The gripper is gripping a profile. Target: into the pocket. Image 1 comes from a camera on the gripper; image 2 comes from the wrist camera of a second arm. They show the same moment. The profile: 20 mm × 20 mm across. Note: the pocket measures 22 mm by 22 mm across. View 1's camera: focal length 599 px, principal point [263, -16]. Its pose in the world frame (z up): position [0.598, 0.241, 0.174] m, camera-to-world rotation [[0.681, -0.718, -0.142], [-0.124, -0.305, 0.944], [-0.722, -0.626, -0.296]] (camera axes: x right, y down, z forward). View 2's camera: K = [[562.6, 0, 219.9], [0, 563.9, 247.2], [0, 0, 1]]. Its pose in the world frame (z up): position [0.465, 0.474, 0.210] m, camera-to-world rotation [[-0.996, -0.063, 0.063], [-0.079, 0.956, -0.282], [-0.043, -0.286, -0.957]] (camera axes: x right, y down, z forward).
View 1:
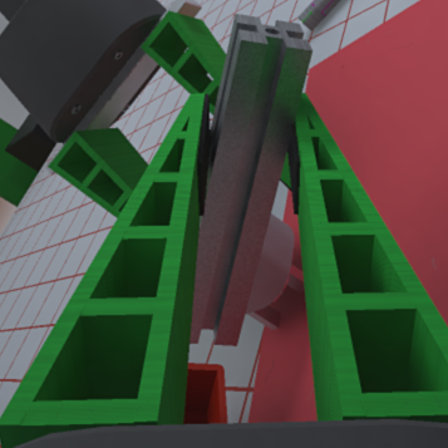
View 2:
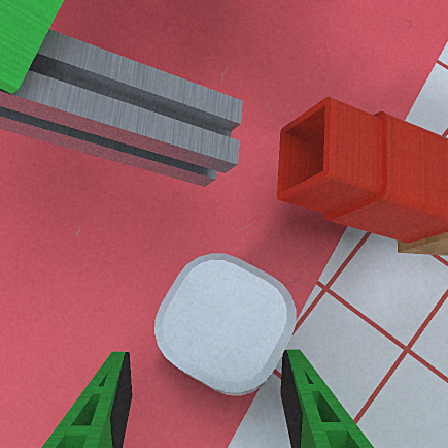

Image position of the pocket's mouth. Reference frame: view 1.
[186, 398]
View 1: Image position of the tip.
[205, 318]
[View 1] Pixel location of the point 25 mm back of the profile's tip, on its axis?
[219, 257]
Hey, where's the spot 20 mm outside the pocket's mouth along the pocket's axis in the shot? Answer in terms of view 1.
[197, 352]
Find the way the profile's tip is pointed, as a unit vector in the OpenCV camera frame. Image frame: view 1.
[-0.21, 0.94, 0.27]
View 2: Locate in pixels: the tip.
[223, 145]
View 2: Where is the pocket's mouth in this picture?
[302, 150]
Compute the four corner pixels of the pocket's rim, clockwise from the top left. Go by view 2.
[284, 132], [325, 105], [323, 170], [281, 192]
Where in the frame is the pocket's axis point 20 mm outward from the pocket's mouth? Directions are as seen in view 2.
[249, 132]
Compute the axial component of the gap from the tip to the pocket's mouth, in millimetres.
27.8
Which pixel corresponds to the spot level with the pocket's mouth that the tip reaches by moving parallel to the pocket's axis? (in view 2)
[299, 170]
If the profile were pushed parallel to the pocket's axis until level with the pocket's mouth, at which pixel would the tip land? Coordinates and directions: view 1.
[190, 381]
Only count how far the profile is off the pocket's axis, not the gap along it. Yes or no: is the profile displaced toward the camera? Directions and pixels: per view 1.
No
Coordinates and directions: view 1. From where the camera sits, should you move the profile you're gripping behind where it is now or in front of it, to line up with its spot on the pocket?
In front
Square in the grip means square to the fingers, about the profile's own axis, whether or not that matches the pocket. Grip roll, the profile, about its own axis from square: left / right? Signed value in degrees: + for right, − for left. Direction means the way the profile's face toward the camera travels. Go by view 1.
6
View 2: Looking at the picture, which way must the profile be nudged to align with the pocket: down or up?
Up
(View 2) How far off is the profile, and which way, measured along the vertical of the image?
6.1 mm toward the bottom
